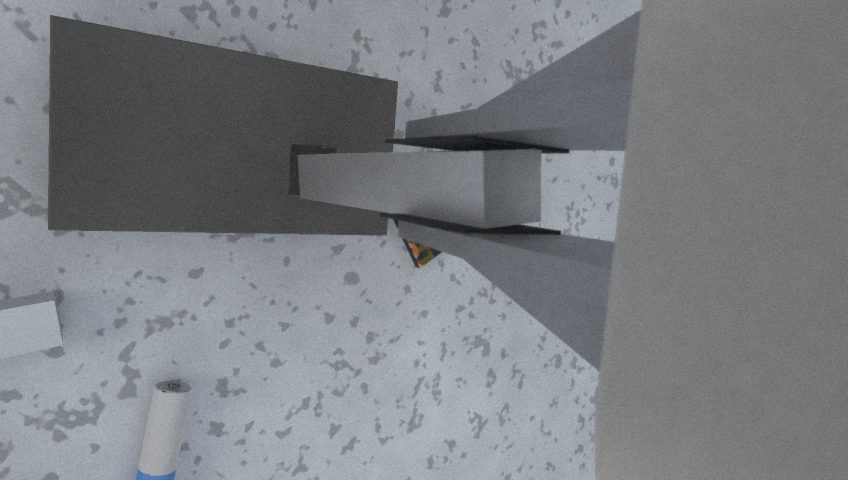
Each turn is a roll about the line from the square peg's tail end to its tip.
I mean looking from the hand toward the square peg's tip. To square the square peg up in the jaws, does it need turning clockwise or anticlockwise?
clockwise
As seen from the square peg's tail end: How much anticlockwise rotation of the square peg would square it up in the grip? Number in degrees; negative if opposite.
-7
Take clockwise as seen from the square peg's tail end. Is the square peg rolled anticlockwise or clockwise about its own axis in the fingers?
anticlockwise
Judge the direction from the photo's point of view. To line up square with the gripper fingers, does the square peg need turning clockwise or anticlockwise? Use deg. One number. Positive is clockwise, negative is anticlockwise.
7
